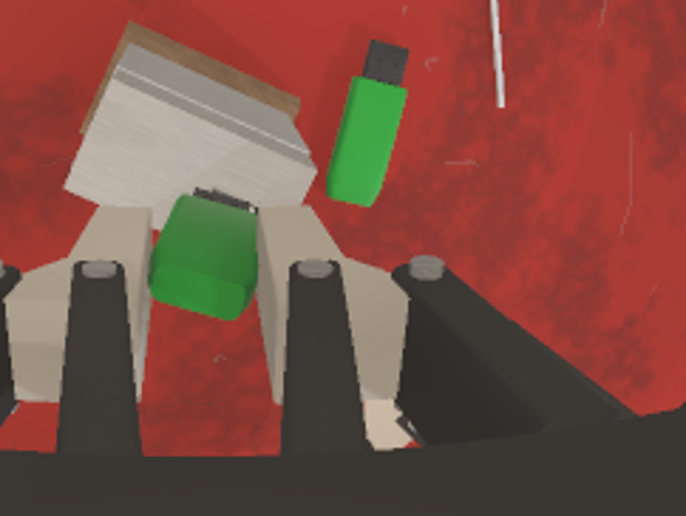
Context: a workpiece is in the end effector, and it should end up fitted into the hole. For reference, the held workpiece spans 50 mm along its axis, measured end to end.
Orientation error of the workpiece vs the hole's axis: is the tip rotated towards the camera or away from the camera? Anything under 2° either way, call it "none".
away

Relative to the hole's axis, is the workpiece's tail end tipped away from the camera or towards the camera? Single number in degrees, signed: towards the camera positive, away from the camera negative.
4.3

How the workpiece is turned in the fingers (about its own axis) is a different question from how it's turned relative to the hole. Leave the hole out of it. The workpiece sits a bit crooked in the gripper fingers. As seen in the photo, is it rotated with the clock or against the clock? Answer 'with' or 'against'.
with

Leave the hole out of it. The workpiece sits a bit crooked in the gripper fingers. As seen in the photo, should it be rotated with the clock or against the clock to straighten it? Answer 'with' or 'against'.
against

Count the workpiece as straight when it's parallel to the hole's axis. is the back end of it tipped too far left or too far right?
left

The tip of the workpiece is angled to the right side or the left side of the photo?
It is angled to the right side.

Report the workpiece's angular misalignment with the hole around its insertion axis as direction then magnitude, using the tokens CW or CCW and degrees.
CCW 10.1

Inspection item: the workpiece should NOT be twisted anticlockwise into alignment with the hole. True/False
True

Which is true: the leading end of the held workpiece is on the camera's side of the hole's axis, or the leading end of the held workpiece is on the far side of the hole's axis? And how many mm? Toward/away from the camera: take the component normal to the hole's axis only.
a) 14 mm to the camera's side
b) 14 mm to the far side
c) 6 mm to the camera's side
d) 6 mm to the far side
c

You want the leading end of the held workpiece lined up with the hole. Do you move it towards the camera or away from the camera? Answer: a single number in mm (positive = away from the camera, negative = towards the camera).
6

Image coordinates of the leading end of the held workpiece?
(220, 204)

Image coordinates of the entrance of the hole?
(233, 208)

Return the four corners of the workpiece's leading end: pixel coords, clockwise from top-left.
(195, 186), (250, 202), (244, 221), (190, 206)

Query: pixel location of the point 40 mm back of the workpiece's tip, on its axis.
(203, 270)

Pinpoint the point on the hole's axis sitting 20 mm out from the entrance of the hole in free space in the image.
(239, 240)

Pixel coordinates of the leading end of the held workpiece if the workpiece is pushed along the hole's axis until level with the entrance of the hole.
(217, 186)

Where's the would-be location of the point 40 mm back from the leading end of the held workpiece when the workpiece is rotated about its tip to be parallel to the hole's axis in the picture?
(230, 283)
